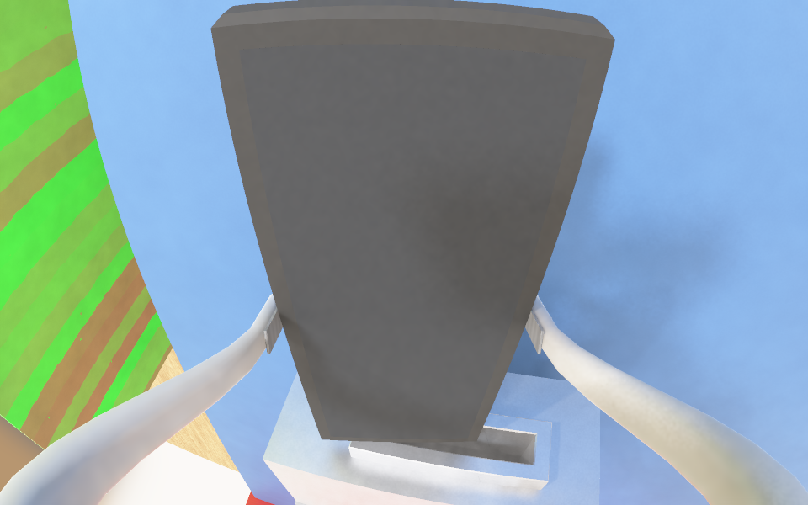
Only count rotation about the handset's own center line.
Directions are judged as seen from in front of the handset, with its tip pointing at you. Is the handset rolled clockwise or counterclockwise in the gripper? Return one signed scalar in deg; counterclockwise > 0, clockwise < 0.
0
